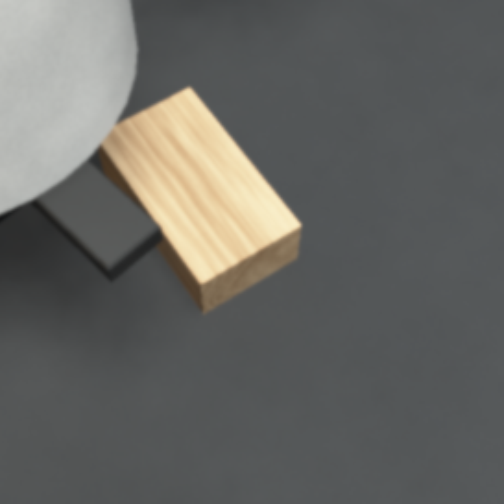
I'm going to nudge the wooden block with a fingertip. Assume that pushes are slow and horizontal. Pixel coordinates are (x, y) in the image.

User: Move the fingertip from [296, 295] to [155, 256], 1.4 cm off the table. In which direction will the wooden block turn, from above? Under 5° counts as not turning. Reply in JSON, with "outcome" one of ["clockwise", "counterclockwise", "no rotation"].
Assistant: {"outcome": "clockwise"}
